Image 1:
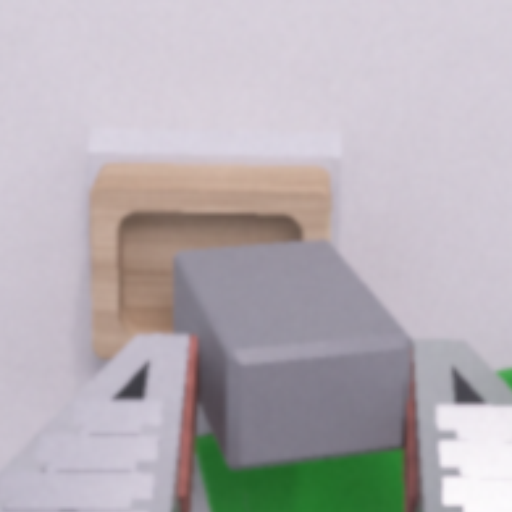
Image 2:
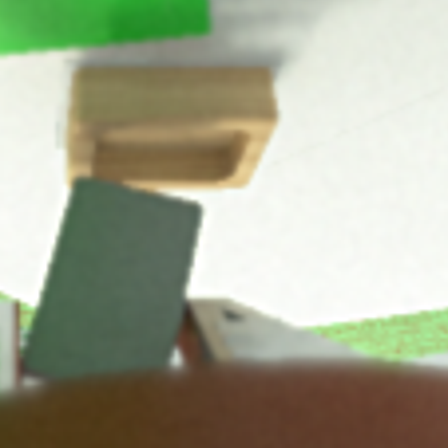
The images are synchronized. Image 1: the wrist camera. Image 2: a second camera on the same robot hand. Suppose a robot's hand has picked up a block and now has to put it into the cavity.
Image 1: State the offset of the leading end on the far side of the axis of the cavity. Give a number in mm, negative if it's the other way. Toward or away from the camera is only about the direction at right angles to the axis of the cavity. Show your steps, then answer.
Image 1: leading end at (251, 293), cavity at (210, 276)
Image 2: leading end at (136, 203), cavity at (168, 158)
Let g be the gap along the axis, d the offset away from image 1's camera, and s the offset to the right in image 1
s ≈ 4.2 mm
In image 1 it looks 0.9 mm out along the axis: 0.38 g + 0.92 d - 0.03 s = 0.9
In image 2 it looks 5.0 mm out along the axis: 0.89 g - 0.44 d - 0.14 s = 5.0
Solving: g = 5.7 mm, d = -1.2 mm
=> -1.2

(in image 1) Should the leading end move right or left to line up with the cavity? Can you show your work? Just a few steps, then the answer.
Leading end at (251, 293), cavity at (210, 276)
Gap along the axis ≈ 5.7 mm
Pushed straight in, it lands at (253, 271)
Its miss has a component of 42.1 px right
Scale that way ≈ 9.96 px/mm
Offset = 42.1 / 9.96 = 4.2 mm
=> left

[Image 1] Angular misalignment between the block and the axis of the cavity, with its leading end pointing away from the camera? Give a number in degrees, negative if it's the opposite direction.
3

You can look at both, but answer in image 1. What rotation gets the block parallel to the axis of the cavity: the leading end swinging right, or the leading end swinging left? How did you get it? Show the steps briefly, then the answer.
Leading end at (251, 293)
20 mm back along its center line: (306, 379)
If it were straight, that would be at (241, 385)
The difference has a component of 63.6 px right
At about 11.89 px/mm, that's 63.6 / 11.89 = 5.3 mm
Its tail end leans asin(5.3 / 20) = 15° that way, so its leading end points left
=> right
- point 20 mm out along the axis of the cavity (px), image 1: (194, 362)
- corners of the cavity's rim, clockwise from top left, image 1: (116, 210), (303, 214), (301, 340), (118, 337)
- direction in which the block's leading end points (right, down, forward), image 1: [-0.28, -0.26, 0.92]
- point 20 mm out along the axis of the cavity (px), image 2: (182, 313)
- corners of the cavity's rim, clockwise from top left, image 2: (97, 131), (254, 129), (231, 181), (88, 184)
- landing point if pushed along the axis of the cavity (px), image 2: (132, 161)

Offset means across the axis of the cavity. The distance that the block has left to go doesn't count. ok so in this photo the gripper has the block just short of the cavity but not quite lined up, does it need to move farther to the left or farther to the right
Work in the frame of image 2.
farther to the right
